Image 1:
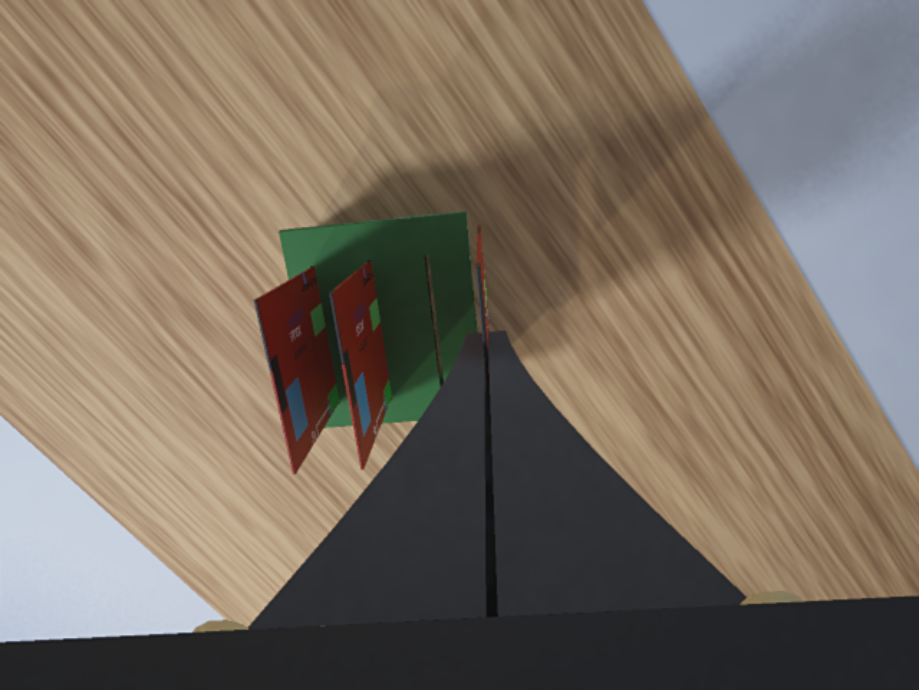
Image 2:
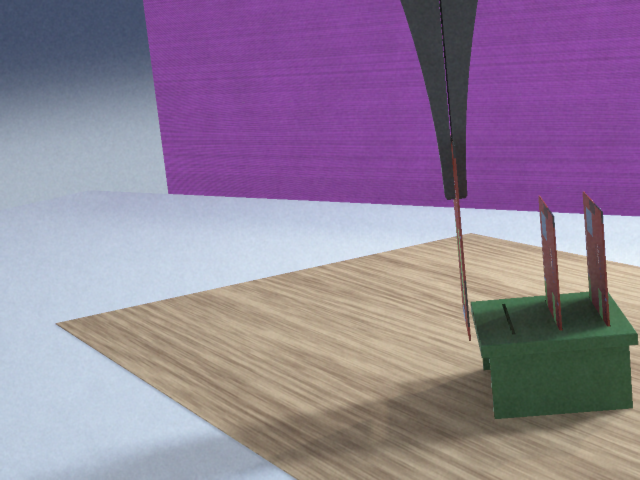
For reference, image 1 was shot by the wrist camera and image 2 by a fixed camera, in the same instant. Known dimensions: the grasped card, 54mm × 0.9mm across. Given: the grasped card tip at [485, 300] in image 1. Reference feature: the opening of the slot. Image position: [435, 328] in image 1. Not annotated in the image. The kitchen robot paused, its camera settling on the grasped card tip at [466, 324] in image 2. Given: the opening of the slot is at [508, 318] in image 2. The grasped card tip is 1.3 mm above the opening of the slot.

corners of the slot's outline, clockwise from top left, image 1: [424, 256], [428, 256], [445, 394], [440, 394]
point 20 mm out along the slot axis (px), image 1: [430, 345]
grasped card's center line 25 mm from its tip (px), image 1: [486, 318]
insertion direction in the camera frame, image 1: [0.04, -0.31, 0.95]
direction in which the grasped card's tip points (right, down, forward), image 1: [0.04, -0.31, 0.95]
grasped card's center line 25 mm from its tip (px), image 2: [462, 271]
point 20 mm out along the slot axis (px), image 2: [505, 276]
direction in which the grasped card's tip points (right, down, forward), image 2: [0.10, 0.98, 0.19]
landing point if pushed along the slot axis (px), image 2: [467, 327]
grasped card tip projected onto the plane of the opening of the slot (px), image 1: [485, 299]
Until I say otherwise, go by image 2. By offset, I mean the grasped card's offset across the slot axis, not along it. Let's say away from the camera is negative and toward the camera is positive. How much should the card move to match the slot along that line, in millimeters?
-10.2 mm
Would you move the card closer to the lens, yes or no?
No
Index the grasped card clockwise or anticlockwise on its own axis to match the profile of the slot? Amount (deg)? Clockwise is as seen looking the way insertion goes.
0 deg
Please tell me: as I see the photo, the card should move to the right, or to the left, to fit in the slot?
To the right
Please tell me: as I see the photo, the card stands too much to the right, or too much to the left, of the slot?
Too much to the left
